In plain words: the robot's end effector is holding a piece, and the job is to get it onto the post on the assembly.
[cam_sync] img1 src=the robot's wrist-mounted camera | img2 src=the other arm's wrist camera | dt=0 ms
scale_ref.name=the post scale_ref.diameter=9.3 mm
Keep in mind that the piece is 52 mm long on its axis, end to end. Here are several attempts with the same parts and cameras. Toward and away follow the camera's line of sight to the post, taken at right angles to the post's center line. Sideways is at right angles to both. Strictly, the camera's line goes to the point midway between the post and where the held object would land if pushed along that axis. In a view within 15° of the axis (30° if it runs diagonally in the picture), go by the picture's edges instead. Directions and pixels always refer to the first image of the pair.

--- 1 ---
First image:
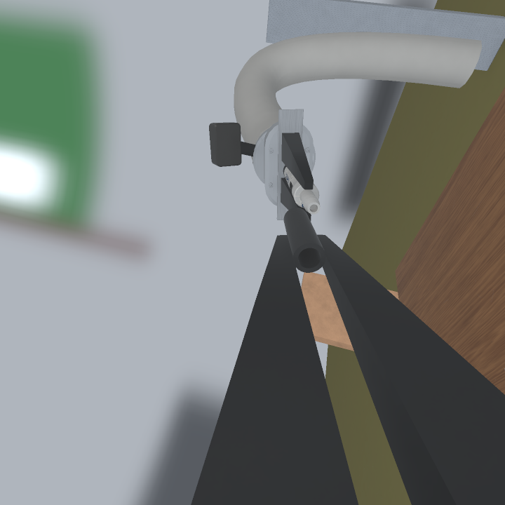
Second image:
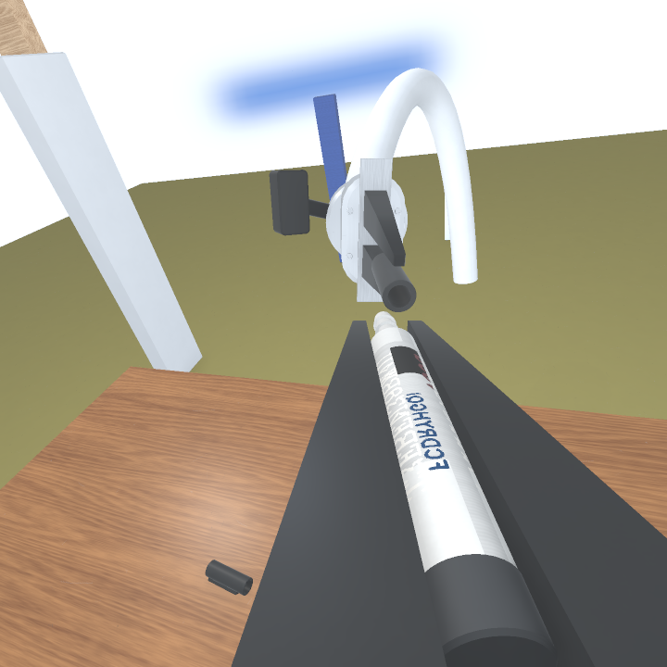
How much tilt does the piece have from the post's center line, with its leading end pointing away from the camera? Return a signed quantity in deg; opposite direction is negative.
0
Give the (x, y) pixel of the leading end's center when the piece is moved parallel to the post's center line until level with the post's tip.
(295, 218)

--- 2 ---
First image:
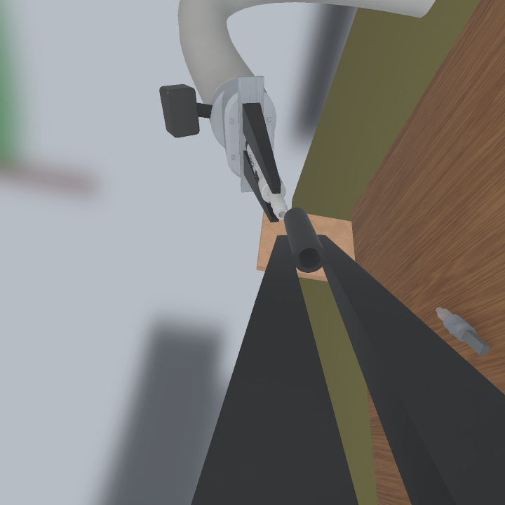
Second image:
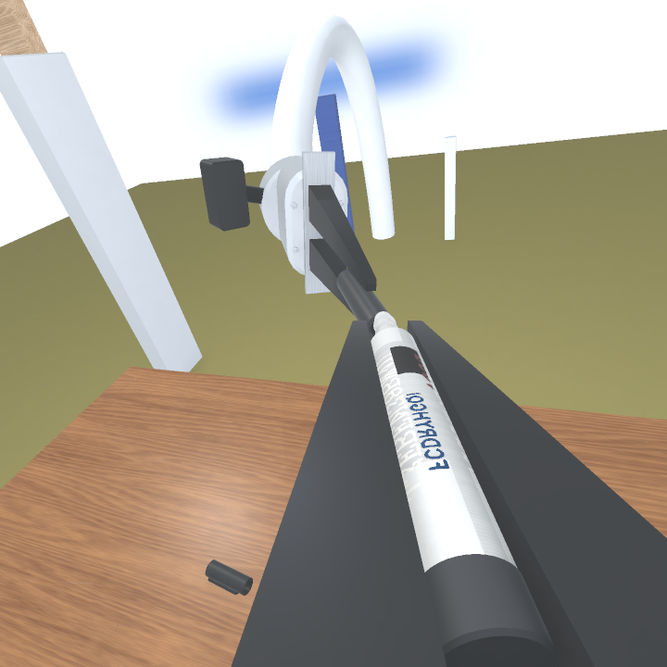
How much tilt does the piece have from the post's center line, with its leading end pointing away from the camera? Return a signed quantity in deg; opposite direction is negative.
+16
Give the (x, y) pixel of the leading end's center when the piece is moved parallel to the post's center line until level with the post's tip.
(293, 213)
